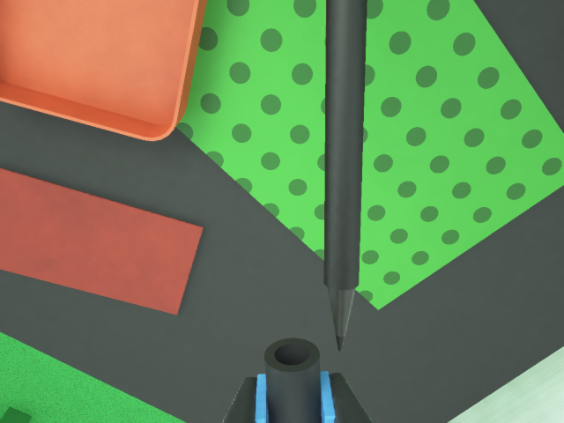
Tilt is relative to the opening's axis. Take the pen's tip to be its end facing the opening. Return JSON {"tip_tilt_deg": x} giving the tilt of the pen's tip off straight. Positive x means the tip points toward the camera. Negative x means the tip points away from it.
{"tip_tilt_deg": 3}
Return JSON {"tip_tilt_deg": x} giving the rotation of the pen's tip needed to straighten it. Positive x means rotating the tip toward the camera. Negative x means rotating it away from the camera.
{"tip_tilt_deg": -3}
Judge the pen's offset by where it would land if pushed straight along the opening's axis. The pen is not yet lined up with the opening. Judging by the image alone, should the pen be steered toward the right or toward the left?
Toward the left
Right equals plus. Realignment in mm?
-11.0 mm
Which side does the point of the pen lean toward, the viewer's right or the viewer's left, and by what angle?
The viewer's left, 2°
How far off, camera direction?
1.0 mm too far from the camera.
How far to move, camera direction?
1.0 mm toward the camera.
